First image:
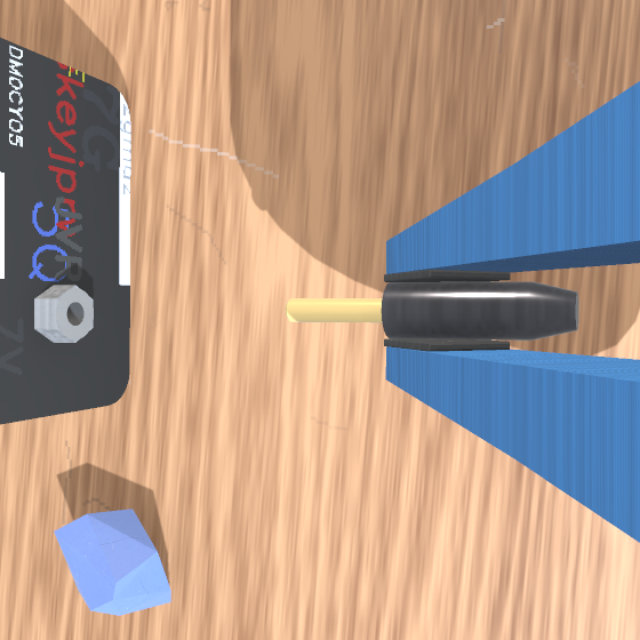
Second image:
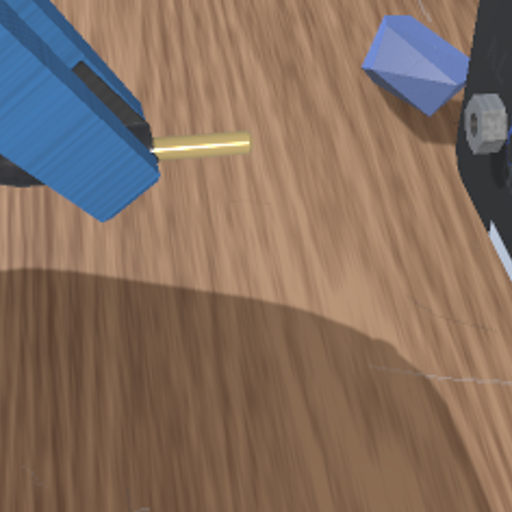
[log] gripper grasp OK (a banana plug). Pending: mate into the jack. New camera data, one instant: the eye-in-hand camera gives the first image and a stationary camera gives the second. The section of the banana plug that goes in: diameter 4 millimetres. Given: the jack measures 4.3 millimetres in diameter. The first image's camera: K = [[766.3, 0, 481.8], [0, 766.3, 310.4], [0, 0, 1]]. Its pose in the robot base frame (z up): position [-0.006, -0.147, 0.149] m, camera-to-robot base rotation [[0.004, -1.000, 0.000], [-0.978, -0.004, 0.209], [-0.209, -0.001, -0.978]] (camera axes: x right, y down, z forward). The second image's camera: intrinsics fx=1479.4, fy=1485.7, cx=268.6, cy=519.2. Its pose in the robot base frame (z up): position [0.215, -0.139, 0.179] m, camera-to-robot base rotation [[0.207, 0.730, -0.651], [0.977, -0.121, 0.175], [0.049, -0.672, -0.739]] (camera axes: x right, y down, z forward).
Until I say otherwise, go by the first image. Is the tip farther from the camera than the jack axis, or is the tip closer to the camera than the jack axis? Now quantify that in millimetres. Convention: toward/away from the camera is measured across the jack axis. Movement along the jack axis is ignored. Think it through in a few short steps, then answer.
The first image: tip at (288, 310), jack at (75, 313)
The second image: tip at (251, 141), jack at (474, 124)
Let g be the gap along the axis, d the offset away from the first image's camera, and s the offset downward in the first image
s ≈ -0.8 mm
In the first image it looks 31.6 mm out along the axis: 0.77 g + 0.64 d = 31.6
In the second image it looks -0.1 mm across the axis (down is positive): 0.83 d - 0.56 s = -0.1
Solving: g = 41.6 mm, d = -0.7 mm
Final answer: Closer, 0.7 mm
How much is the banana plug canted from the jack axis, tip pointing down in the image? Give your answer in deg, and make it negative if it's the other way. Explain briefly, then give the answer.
Tip at (288, 310)
30 mm back along its center line: (462, 310)
If it were straight, that would be at (462, 310)
The difference has a component of 0.0 px down in the image
At about 6.26 px/mm, that's 0.0 / 6.26 = 0.0 mm
Its back end leans asin(0.0 / 30) = 0° that way
Final answer: 0
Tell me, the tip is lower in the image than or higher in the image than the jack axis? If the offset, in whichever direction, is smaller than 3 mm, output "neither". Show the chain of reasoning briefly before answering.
Tip at (288, 310), jack at (75, 313)
Gap along the axis ≈ 41.9 mm
Pushed straight in, it lands at (72, 309)
Its miss has a component of 4.6 px up in the image
Scale that way ≈ 5.56 px/mm
Offset = 4.6 / 5.56 = 0.8 mm
Final answer: neither
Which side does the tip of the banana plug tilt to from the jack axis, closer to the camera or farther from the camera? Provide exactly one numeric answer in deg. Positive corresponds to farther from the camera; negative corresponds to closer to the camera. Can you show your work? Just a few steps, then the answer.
If it were straight, the banana plug would be seen about 64° from end-on
It's seen about 64° from end-on
Its back end leans 64 - 64 = 0°
Final answer: 0
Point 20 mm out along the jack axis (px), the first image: (174, 314)
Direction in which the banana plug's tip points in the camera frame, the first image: [-0.98, 0.00, 0.21]
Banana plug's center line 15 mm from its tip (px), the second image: (167, 148)
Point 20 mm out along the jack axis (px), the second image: (368, 133)
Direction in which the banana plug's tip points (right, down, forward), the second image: [0.98, -0.12, 0.18]
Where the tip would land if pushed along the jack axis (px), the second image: (475, 124)
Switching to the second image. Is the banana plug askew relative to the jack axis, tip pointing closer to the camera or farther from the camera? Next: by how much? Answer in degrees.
0°
